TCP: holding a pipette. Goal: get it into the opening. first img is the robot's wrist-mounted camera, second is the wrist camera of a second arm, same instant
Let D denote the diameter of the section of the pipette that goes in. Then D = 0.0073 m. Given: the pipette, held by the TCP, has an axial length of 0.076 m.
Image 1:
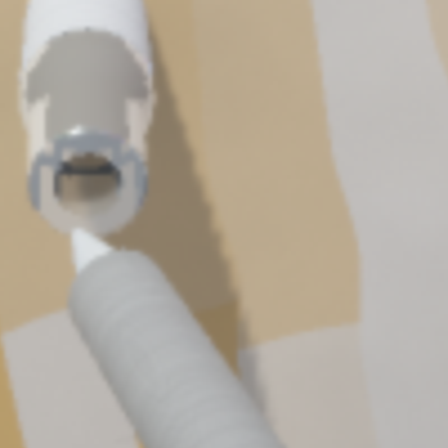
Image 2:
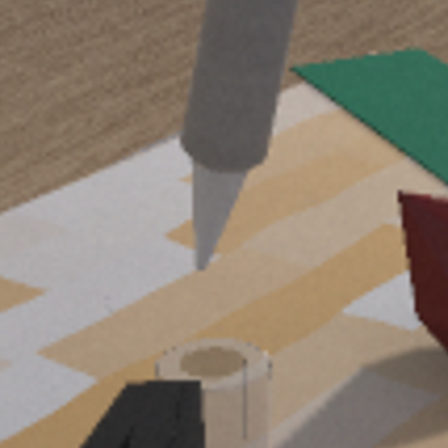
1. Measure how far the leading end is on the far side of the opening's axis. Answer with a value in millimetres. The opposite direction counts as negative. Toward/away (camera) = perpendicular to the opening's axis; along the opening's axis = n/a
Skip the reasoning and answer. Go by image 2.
0.4
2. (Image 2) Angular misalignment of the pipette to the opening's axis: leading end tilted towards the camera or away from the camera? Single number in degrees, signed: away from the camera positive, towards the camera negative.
10
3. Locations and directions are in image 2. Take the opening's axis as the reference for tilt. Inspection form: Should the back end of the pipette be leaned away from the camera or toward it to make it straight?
The back end should be leaned 10° away from the camera.
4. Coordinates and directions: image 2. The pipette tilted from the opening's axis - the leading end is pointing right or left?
left
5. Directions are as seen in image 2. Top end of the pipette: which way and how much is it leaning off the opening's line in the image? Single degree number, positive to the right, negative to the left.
10°
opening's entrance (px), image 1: (87, 185)
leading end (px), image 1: (77, 234)
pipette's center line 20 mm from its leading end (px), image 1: (126, 311)
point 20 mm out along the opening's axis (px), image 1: (88, 261)
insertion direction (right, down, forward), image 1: [-0.12, -0.29, 0.95]
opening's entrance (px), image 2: (212, 362)
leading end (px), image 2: (200, 266)
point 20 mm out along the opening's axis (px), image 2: (210, 202)
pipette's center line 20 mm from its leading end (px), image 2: (229, 118)
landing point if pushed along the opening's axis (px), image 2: (202, 361)
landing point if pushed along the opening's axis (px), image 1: (78, 190)
